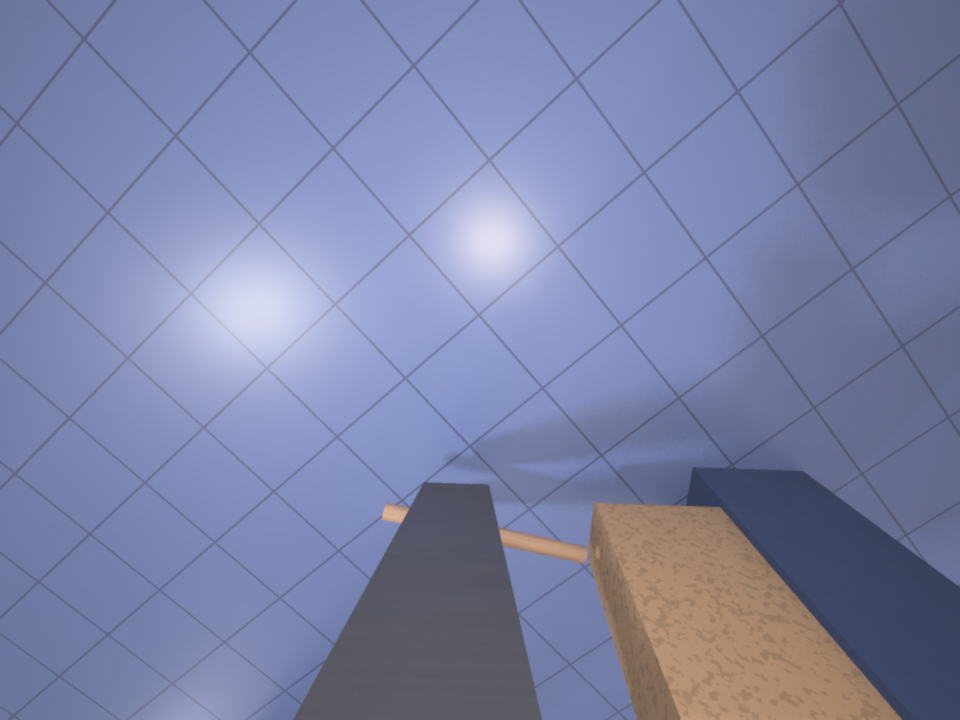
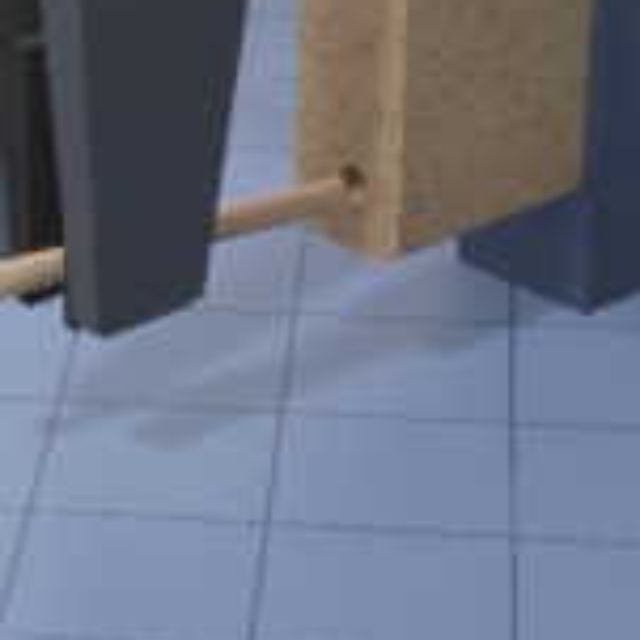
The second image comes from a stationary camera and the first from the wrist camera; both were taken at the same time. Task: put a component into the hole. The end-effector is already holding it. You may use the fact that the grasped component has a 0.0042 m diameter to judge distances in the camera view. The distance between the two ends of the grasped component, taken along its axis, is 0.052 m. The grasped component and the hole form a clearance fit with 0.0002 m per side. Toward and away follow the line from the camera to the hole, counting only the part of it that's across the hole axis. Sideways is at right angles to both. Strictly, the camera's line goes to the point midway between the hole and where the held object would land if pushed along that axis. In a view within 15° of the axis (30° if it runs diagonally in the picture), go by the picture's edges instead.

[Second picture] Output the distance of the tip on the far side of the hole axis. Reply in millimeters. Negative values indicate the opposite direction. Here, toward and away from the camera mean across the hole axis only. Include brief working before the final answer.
The second picture: tip at [339, 194], hole at [353, 182]
The first picture: tip at [584, 555], hole at [597, 553]
Let g be the gap along the axis, d the offset away from the second picture's camera, and s the offset downward in the second picture
s ≈ 0.7 mm
In the second picture it looks 2.1 mm out along the axis: 0.76 g + 0.65 d = 2.1
In the first picture it looks 0.5 mm across the axis (down is positive): -1.0 d - 0.09 s = 0.5
Solving: g = 3.2 mm, d = -0.6 mm
=> -0.6
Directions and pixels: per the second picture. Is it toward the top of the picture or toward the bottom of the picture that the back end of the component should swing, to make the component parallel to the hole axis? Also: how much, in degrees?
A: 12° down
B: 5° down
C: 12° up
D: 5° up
B
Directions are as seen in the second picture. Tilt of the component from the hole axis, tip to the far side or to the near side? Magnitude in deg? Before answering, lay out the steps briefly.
If it were straight, the component would be seen about 50° from end-on
It's seen about 60° from end-on
Its back end leans 60 - 50 = 10° to the far side, so its tip points to the near side
=> Near side, 10°
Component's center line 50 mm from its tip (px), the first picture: [392, 512]
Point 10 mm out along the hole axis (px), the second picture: [294, 204]
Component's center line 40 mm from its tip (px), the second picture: [54, 267]
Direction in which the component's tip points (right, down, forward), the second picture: [0.92, -0.23, 0.33]
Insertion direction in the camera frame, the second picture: [0.82, -0.28, 0.49]
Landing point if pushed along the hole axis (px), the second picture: [358, 187]
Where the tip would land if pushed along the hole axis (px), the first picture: [597, 555]
